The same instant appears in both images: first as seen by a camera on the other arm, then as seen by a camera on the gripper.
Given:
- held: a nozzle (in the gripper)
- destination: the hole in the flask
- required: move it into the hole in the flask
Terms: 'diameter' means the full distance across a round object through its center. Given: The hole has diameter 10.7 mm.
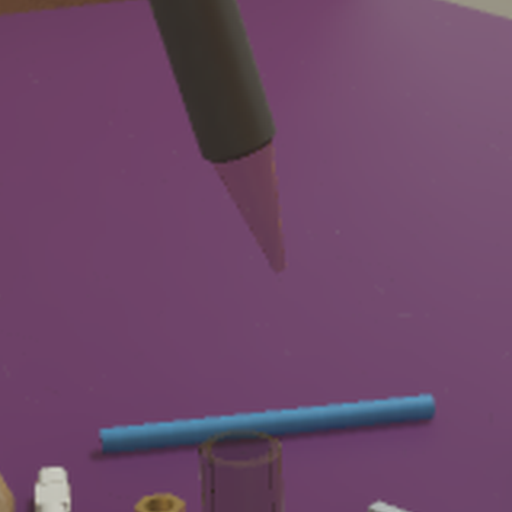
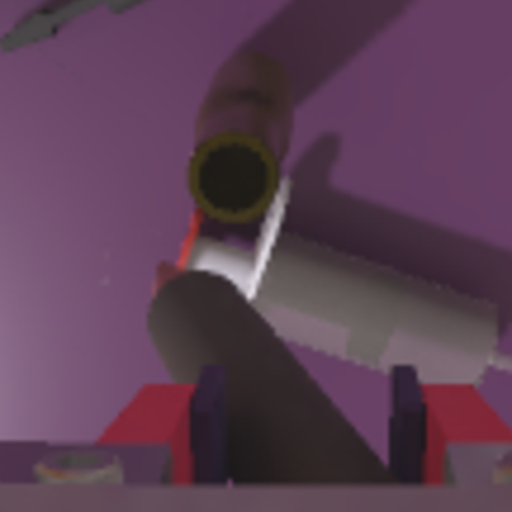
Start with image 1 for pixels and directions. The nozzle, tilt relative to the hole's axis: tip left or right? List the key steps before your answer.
Tip at (280,270)
30 mm back along its center line: (220,85)
If it were straight, that would be at (276,75)
The difference has a component of 56.0 px left
At about 6.58 px/mm, that's 56.0 / 6.58 = 8.5 mm
Its back end leans asin(8.5 / 30) = 16° that way, so its tip points right
So: Right

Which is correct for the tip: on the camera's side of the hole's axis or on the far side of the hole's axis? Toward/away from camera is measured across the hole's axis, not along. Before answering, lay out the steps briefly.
Image 1: tip at (280,270), hole at (240,447)
Image 2: tip at (163,269), hole at (233,178)
Let g be the gap along the axis, d the offset away from image 1's camera, and s the offset to the right in image 1
s ≈ 7.7 mm
In image 1 it looks 28.4 mm out along the axis: 0.9 g + 0.44 d - 0.01 s = 28.4
In image 2 it looks 13.7 mm out along the axis: 0.21 g + 0.97 d + 0.12 s = 13.7
Solving: g = 28.2 mm, d = 7.1 mm
So: Far side
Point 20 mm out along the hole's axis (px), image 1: (235,336)
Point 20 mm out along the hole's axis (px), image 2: (227,208)
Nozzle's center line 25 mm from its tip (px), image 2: (204,330)
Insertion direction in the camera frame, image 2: [-0.01, -0.26, 0.96]
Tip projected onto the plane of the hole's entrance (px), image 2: (179,218)
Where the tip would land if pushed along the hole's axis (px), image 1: (283,427)

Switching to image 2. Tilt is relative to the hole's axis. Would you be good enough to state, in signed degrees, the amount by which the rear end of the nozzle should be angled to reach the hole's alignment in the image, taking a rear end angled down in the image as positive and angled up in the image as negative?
-2°

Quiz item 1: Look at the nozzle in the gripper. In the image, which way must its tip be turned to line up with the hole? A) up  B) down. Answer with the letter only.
B

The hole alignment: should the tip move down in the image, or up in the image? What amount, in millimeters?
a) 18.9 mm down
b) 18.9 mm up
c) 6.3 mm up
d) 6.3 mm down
c

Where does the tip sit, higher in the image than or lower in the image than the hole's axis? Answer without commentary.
Lower
